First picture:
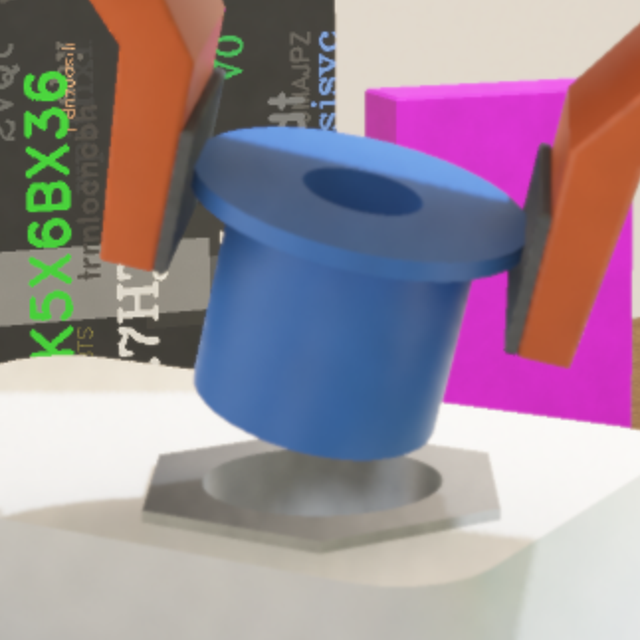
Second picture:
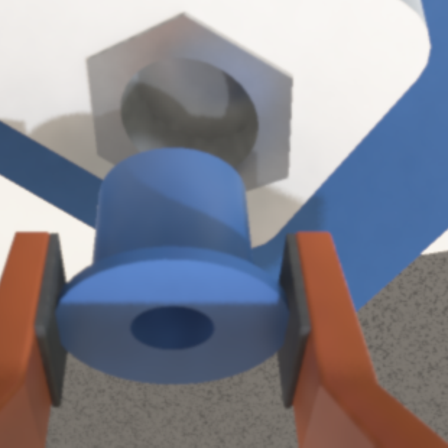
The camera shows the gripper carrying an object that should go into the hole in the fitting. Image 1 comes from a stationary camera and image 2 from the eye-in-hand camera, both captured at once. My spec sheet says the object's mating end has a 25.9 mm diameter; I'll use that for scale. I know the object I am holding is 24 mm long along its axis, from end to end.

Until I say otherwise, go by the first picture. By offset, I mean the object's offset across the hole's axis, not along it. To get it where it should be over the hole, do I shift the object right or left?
right

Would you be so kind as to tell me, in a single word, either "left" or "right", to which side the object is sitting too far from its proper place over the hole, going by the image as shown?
left

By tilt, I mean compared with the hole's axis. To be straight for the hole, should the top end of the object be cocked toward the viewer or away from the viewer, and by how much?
Away from the viewer, 10.9°

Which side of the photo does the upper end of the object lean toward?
The right.

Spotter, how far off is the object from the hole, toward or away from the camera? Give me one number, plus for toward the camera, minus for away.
+9.0 mm
